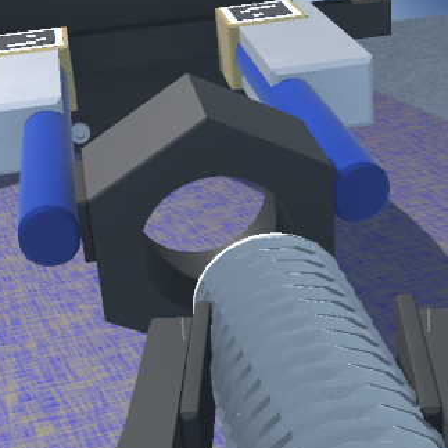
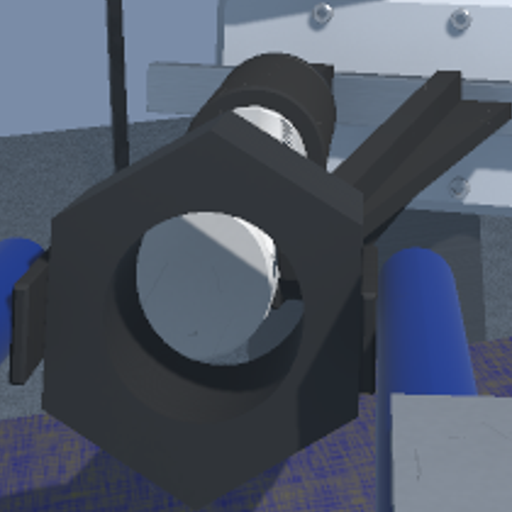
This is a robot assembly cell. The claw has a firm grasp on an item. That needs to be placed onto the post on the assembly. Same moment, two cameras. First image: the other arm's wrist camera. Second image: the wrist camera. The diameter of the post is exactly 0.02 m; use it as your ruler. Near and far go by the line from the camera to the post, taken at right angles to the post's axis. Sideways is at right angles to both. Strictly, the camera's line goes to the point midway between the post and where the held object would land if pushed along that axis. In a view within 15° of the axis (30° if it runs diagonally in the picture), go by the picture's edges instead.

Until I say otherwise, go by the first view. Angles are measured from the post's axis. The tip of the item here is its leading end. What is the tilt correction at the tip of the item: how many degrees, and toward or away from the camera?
3° toward the camera
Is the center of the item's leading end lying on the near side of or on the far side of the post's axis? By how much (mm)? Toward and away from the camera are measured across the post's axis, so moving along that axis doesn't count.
near side, 5.1 mm
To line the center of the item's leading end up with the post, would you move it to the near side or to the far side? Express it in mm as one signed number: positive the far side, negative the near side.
5.1
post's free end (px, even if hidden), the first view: (267, 299)
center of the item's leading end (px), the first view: (217, 246)
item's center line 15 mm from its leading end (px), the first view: (199, 197)
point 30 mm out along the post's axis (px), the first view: (226, 205)
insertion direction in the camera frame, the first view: [0.13, 0.40, -0.91]
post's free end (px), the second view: (195, 281)
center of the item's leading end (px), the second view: (224, 272)
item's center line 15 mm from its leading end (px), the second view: (206, 310)
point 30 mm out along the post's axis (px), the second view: (147, 382)
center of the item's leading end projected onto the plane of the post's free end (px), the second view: (233, 249)
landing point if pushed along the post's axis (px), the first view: (228, 277)
